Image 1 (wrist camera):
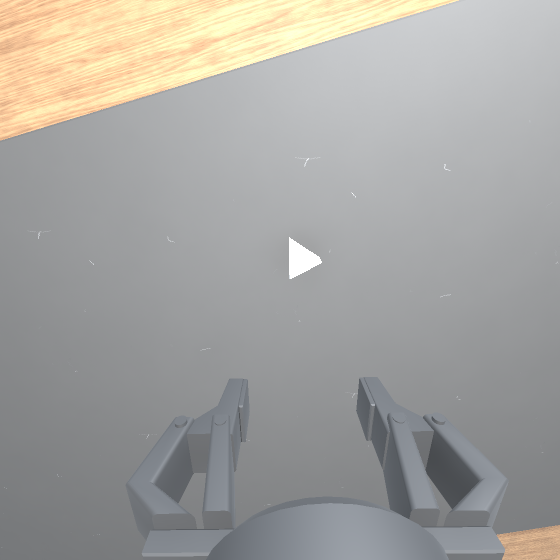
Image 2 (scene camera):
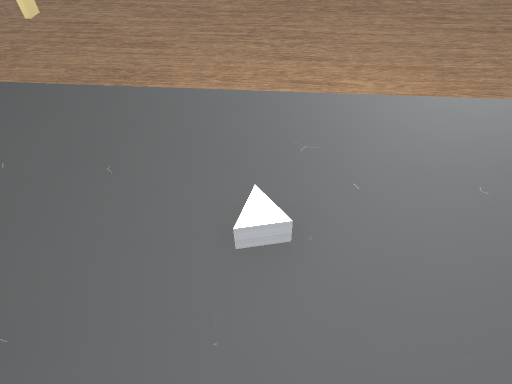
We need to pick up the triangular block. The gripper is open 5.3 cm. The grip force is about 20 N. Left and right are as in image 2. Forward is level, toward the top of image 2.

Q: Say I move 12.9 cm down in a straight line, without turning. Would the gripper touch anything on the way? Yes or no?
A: No
